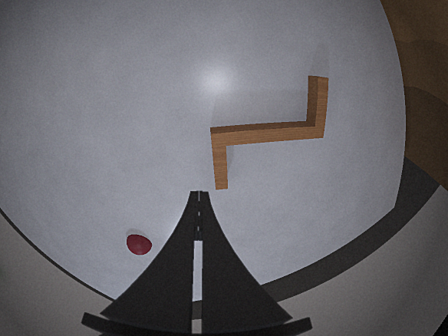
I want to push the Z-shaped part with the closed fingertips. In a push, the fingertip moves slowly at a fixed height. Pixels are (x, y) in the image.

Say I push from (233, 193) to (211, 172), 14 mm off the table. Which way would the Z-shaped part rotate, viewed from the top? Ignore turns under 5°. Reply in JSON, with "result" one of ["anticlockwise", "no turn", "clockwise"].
{"result": "clockwise"}
